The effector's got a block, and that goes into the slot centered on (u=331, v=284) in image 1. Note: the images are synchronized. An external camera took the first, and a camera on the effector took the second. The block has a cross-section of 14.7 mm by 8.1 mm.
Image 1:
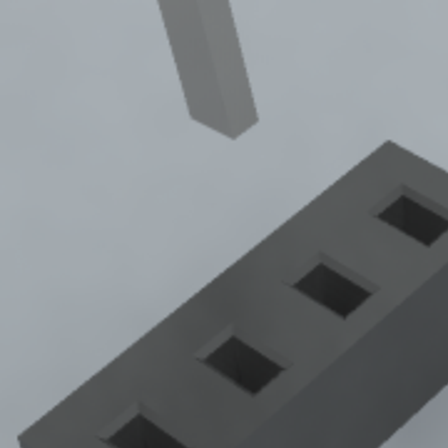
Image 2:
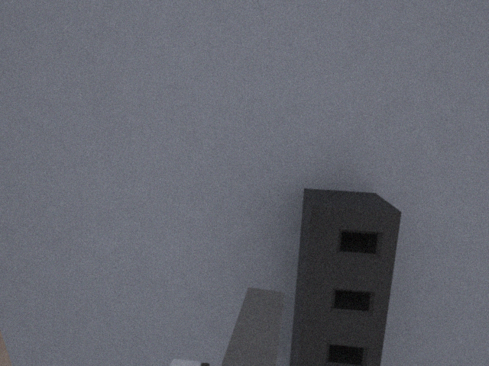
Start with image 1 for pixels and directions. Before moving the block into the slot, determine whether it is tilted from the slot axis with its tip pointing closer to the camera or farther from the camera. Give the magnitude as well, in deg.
Closer, 3 degrees
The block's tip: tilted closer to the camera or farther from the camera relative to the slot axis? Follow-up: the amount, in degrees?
Closer, 3 degrees
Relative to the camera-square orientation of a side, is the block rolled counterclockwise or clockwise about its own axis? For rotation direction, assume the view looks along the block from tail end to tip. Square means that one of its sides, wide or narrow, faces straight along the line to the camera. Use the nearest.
Counterclockwise
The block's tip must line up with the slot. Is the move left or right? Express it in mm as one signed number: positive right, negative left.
18
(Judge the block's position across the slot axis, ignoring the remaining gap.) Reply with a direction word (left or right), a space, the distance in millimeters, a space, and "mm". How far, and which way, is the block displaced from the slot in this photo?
left 18 mm
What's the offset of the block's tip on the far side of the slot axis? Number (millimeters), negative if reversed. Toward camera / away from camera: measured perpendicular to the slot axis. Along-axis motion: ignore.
37
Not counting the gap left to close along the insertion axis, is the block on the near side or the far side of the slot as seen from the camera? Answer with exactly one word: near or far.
far
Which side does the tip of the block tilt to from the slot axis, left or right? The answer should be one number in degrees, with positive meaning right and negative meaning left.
4
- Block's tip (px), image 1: (225, 121)
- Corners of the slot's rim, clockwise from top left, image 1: (291, 280), (319, 257), (371, 288), (343, 312)
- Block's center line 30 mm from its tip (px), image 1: (196, 13)
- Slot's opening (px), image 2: (352, 302)
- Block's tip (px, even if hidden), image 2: (265, 298)
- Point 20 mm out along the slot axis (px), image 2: (363, 328)
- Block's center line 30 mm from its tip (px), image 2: (254, 345)
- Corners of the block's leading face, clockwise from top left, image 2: (250, 288), (283, 292), (281, 308), (249, 303)
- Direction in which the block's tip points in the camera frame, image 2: [0.18, -0.19, 0.97]
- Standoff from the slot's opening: 20 mm
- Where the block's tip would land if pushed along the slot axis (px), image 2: (267, 275)
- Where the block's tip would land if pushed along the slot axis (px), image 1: (236, 187)
